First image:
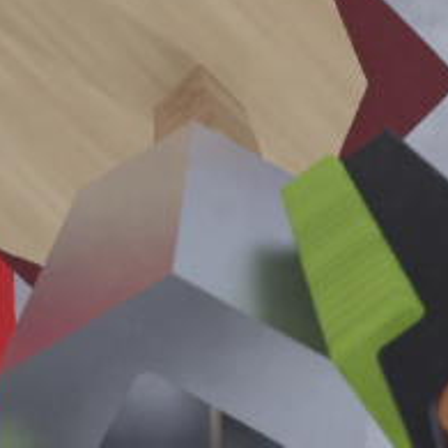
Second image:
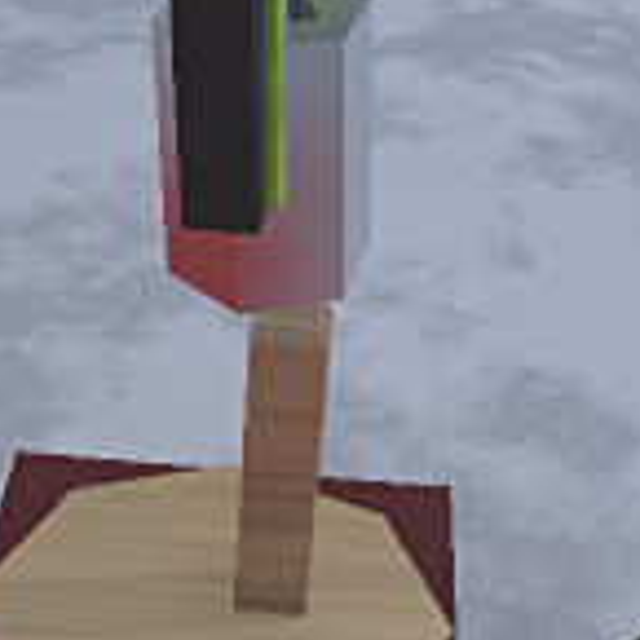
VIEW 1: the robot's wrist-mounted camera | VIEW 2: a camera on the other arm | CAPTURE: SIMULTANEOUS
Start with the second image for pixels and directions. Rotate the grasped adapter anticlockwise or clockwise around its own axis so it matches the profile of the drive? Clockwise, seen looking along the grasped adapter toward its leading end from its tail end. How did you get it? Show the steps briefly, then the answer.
Across its leading end, its midline runs from (174,272) to (364,245)
Matched to the drive, that would run from (173,257) to (368,260)
So it's rolled about 17° anticlockwise
=> clockwise
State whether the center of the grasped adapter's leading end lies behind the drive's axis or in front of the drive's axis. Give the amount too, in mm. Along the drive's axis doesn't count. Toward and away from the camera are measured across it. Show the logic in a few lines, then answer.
The second image: leading end at (270,258), drive at (292,312)
The first image: leading end at (198,254), drive at (223,234)
Let g be the gap along the axis, d the offset away from the second image's camera, and s the offset to the right in the second image
s ≈ -4.0 mm
In the second image it looks 7.9 mm out along the axis: 0.85 g + 0.53 d + 0.01 s = 7.9
In the first image it looks -3.4 mm across the axis (right is positive): 0.82 d + 0.58 s = -3.4
Solving: g = 10.2 mm, d = -1.3 mm
=> in front, 1.3 mm
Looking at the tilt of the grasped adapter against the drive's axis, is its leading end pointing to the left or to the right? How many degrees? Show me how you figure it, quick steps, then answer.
Leading end at (270,258)
10 mm back along its center line: (268,202)
If it were straight, that would be at (273,200)
The difference has a component of 5.0 px to the left
At about 6.74 px/mm, that's 5.0 / 6.74 = 0.7 mm
Its tail end leans asin(0.7 / 10) = 4° that way, so its leading end points to the right
=> right, 4°
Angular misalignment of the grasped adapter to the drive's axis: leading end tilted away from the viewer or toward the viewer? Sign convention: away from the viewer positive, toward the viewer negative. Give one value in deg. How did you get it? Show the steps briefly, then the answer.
If it were straight, the grasped adapter would be seen about 60° from end-on
It's seen about 57° from end-on
Its tail end leans 60 - 57 = 3° toward the viewer, so its leading end points away from the viewer
=> 3
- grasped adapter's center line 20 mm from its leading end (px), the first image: (191,339)
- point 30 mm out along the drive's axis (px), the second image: (305,139)
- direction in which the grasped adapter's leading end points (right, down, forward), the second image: [0.03, 0.82, 0.57]
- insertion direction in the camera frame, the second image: [-0.04, 0.84, 0.54]
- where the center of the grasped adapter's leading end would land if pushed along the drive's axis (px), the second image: (266,315)
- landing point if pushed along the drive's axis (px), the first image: (193,220)
